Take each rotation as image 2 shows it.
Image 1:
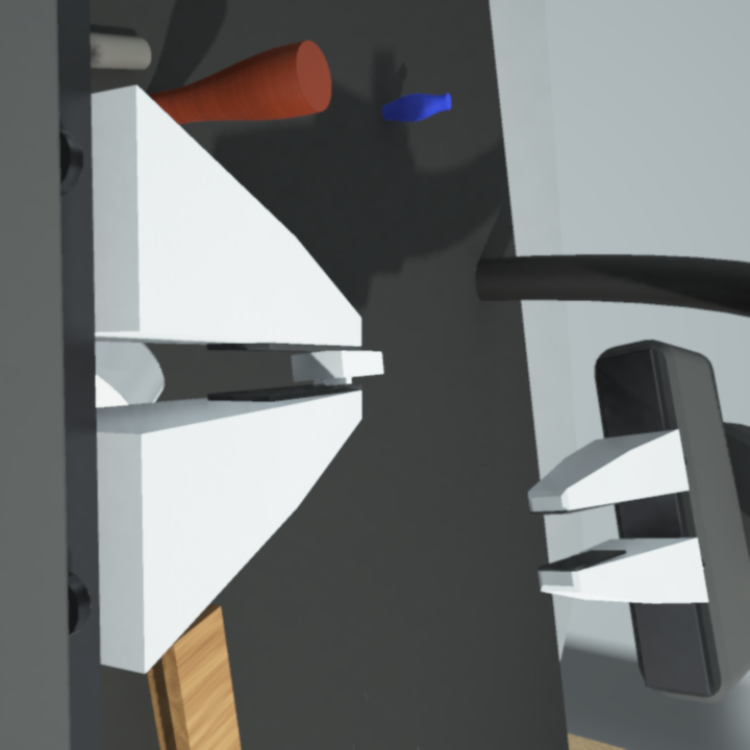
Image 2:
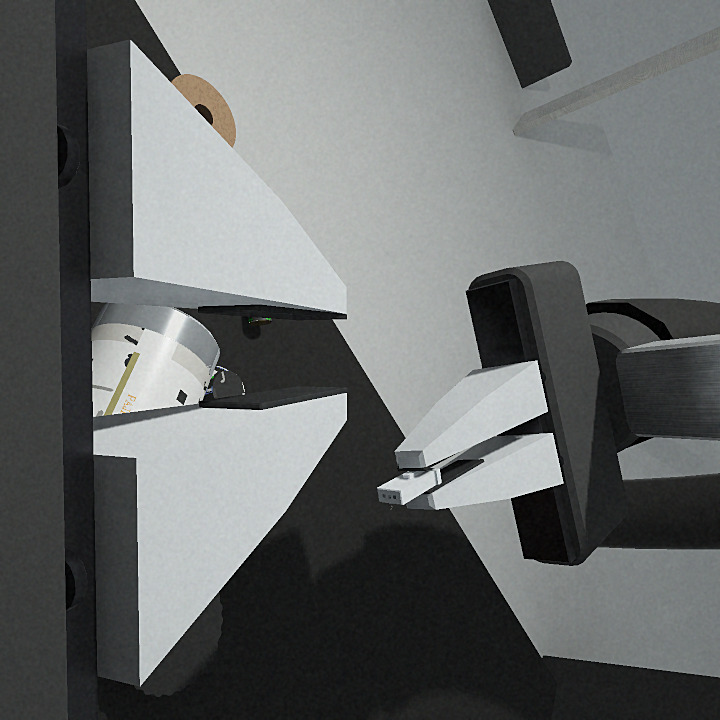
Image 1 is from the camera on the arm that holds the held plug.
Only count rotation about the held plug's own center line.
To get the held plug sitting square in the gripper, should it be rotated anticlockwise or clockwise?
Anticlockwise
